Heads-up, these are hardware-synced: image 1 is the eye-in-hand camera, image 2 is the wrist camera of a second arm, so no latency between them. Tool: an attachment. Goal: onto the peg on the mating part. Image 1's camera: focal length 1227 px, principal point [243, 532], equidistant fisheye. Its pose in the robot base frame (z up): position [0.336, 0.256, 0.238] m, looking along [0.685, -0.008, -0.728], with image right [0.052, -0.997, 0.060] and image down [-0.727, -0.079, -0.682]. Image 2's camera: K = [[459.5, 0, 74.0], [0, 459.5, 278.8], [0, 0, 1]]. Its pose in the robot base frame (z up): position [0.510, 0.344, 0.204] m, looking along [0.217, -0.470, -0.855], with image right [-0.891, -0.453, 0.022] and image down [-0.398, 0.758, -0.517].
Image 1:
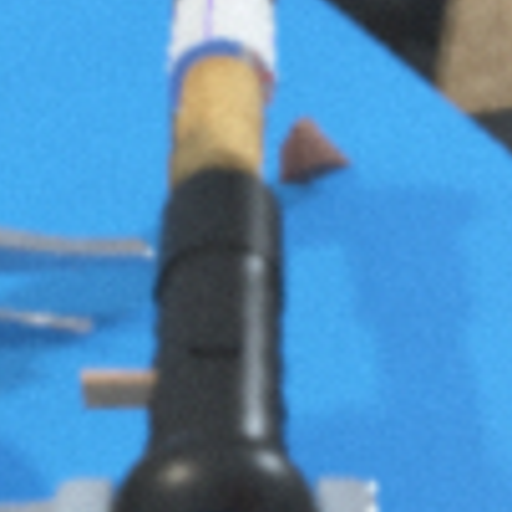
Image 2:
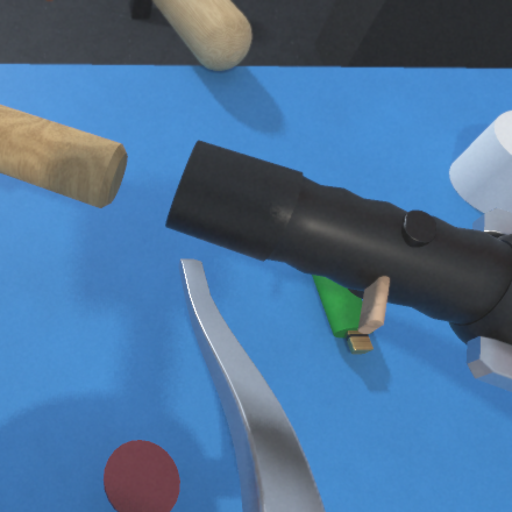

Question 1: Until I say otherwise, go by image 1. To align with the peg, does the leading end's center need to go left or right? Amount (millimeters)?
0.9 mm left
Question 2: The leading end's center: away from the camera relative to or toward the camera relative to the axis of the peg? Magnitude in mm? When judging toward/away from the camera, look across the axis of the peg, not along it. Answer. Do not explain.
4.3 mm toward
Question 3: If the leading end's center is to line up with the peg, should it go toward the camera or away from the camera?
Away
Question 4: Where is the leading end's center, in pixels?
[221, 218]
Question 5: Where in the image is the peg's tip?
[217, 193]
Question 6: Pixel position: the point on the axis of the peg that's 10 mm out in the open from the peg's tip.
[216, 221]
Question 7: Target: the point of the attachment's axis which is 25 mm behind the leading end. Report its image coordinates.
[219, 302]
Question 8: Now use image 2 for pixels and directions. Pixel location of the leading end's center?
[181, 184]
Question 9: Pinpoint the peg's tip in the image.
[118, 179]
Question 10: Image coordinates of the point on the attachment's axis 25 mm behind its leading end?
[284, 218]
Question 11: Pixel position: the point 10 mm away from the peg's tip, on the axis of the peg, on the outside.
[155, 191]
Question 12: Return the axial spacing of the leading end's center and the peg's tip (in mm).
15.6
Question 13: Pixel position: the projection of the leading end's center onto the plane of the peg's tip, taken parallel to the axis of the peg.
[121, 164]
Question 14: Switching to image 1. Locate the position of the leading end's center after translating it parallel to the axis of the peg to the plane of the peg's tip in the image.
[223, 173]
